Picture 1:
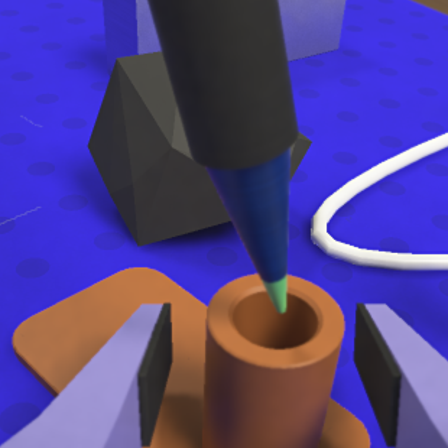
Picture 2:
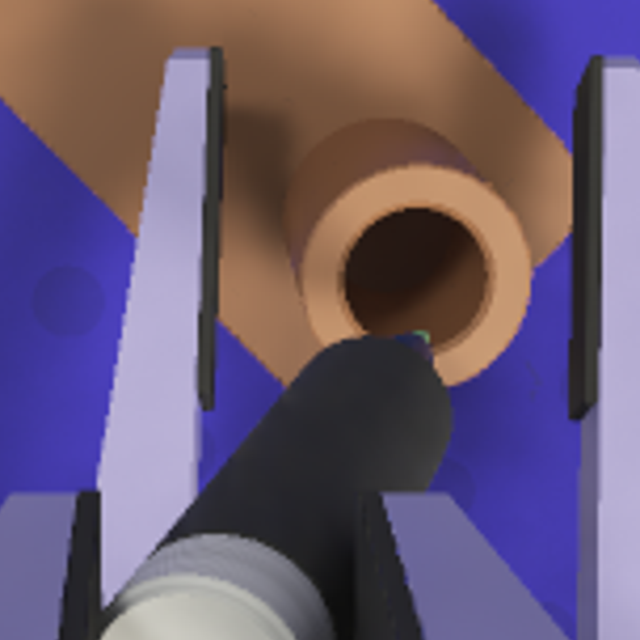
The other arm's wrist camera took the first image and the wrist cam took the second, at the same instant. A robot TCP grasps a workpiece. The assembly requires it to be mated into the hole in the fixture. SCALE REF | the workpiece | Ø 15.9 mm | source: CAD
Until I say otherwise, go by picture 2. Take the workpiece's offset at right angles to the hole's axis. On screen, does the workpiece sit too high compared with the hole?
No

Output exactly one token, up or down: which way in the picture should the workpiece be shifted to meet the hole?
up

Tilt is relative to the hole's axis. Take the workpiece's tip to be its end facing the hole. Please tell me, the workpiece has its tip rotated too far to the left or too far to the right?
Too far to the right.

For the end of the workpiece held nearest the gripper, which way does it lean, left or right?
left
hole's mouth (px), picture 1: (275, 315)
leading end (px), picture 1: (281, 310)
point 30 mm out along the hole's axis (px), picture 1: (293, 177)
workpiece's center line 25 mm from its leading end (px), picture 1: (255, 192)
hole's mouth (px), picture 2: (416, 281)
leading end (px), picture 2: (422, 336)
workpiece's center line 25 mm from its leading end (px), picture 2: (385, 393)
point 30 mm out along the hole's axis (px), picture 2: (449, 341)
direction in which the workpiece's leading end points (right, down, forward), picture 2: [0.25, -0.29, 0.92]
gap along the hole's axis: 6.0 mm
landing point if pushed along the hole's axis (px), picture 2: (416, 324)
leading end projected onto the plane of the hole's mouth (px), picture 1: (278, 334)

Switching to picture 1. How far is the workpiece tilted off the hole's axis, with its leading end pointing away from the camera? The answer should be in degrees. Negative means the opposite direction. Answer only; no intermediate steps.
2
